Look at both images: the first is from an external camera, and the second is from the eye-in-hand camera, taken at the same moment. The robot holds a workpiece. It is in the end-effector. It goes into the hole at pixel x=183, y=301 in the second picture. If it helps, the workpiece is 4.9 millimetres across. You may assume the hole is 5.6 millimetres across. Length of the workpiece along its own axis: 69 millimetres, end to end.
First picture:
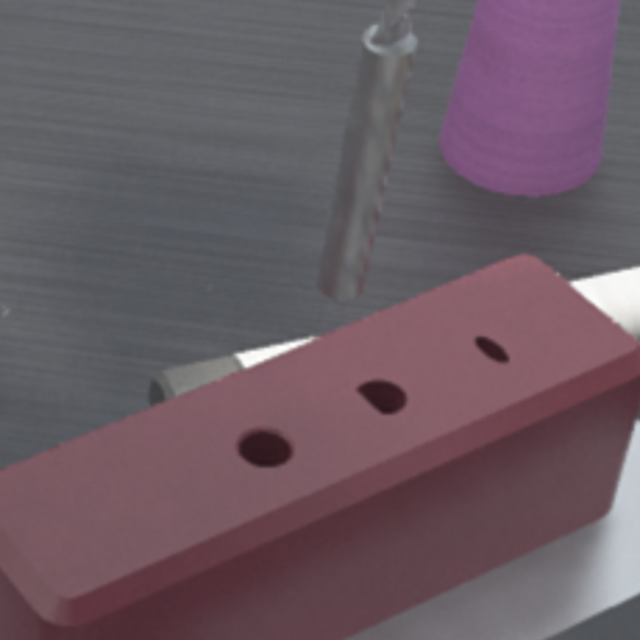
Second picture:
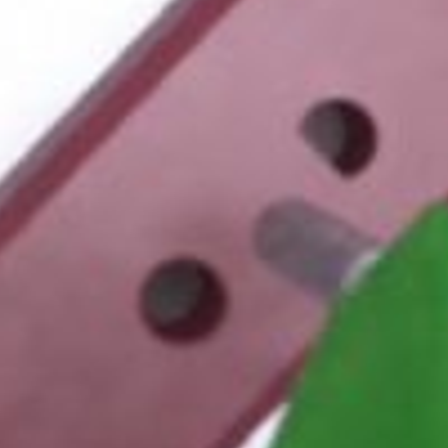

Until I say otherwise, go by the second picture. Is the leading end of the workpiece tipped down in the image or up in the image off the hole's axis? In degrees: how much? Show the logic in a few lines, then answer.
Leading end at (289, 235)
20 mm back along its center line: (349, 271)
If it were straight, that would be at (330, 256)
The difference has a component of 15.0 px down in the image
At about 17.33 px/mm, that's 15.0 / 17.33 = 0.9 mm
Its rear end leans asin(0.9 / 20) = 3° that way, so its leading end points up in the image
=> up, 3°
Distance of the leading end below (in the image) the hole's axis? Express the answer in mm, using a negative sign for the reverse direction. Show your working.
Leading end at (289, 235), hole at (183, 301)
Gap along the axis ≈ 18.6 mm
Pushed straight in, it lands at (256, 219)
Its miss has a component of 81.6 px up in the image
Scale that way ≈ 14.64 px/mm
Offset = 81.6 / 14.64 = 5.6 mm
=> -5.6
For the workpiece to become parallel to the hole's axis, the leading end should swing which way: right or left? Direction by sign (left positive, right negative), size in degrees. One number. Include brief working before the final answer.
Leading end at (289, 235)
20 mm back along its center line: (349, 271)
If it were straight, that would be at (330, 256)
The difference has a component of 19.1 px right
At about 17.22 px/mm, that's 19.1 / 17.22 = 1.1 mm
Its rear end leans asin(1.1 / 20) = 3° that way, so its leading end points left
=> -3
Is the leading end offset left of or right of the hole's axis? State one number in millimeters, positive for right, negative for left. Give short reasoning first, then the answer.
Leading end at (289, 235), hole at (183, 301)
Gap along the axis ≈ 18.6 mm
Pushed straight in, it lands at (256, 219)
Its miss has a component of 73.2 px right
Scale that way ≈ 14.63 px/mm
Offset = 73.2 / 14.63 = 5.0 mm
=> 5.0
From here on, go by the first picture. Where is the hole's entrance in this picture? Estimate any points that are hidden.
(265, 447)
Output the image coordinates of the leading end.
(339, 287)
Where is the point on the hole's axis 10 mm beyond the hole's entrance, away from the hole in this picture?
(273, 377)
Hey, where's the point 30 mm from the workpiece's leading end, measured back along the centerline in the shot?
(388, 46)
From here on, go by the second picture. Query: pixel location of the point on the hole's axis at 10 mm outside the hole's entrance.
(197, 313)
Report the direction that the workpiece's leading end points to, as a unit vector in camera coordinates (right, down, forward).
[-0.22, -0.12, 0.97]
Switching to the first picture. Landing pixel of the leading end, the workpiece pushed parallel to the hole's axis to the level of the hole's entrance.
(321, 421)
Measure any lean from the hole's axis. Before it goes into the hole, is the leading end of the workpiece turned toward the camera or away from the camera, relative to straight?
away
